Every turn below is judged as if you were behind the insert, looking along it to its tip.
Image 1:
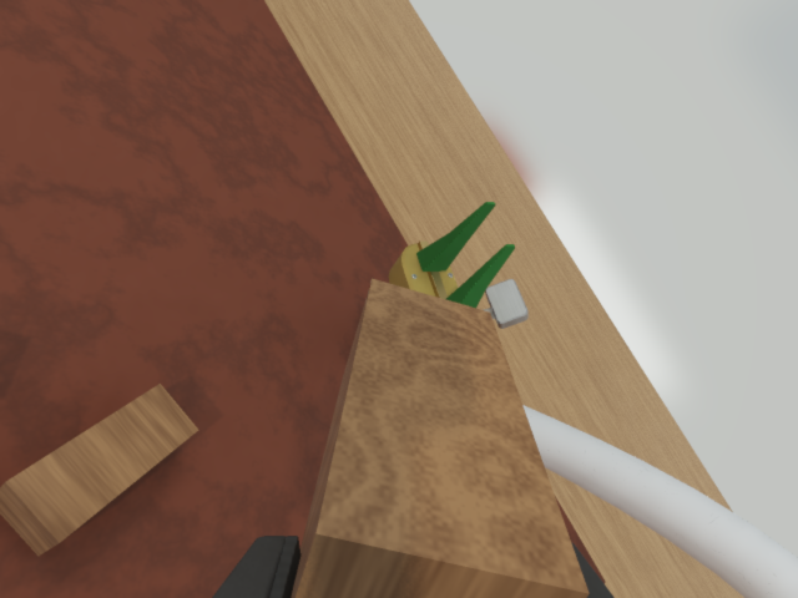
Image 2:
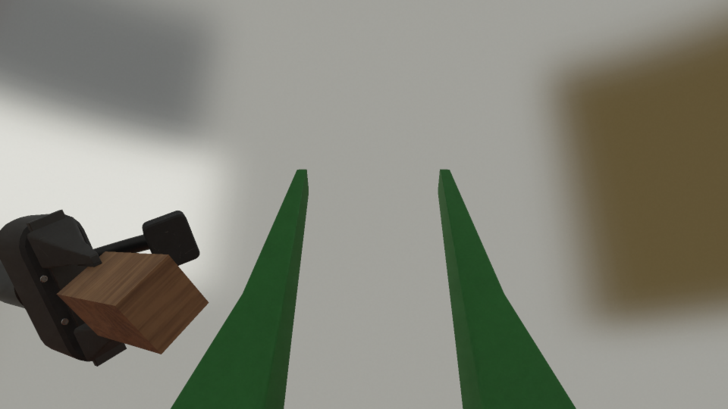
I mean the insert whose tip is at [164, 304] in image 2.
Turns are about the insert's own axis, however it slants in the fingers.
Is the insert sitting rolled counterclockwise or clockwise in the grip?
Clockwise
